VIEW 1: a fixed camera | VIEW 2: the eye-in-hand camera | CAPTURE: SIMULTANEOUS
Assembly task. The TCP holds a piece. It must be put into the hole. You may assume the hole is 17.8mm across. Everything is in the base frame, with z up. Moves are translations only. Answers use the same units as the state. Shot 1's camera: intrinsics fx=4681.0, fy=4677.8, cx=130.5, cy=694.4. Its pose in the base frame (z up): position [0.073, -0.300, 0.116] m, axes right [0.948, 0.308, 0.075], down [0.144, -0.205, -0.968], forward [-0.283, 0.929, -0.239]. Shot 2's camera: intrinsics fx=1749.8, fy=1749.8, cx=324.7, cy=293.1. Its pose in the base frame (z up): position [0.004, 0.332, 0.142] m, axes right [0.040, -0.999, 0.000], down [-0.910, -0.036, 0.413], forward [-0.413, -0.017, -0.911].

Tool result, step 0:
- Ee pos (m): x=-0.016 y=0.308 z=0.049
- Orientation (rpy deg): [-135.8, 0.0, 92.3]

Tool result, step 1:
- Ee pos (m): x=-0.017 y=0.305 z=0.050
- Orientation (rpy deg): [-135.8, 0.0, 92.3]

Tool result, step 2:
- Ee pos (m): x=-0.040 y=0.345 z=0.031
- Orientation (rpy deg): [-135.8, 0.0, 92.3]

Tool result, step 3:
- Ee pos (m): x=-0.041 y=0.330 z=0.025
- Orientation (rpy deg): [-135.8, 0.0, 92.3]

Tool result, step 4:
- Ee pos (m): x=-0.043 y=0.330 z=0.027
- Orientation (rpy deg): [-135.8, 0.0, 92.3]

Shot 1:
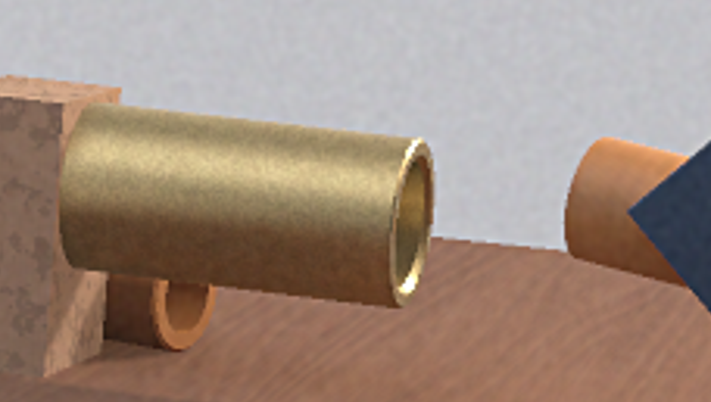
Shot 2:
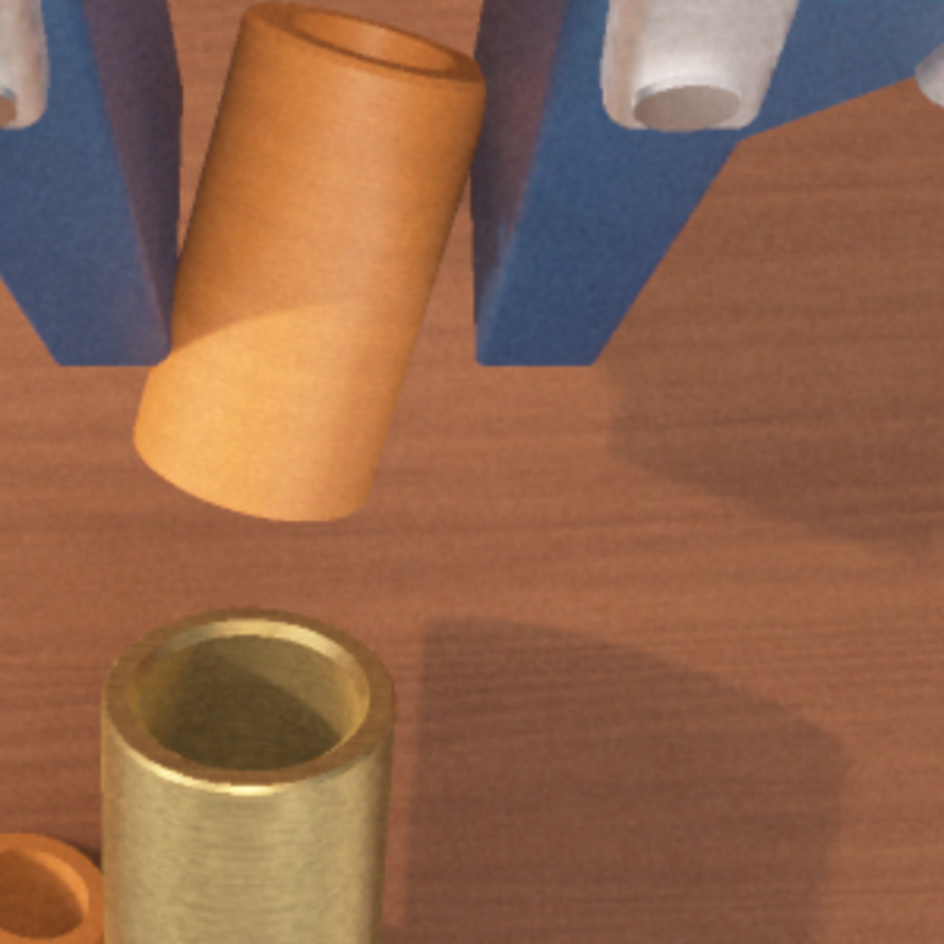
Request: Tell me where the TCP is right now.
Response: x=-0.043 y=0.330 z=0.027

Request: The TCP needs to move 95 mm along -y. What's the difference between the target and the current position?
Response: x=0.000 y=-0.095 z=0.000

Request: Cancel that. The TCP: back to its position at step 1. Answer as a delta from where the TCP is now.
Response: x=0.026 y=-0.025 z=0.023
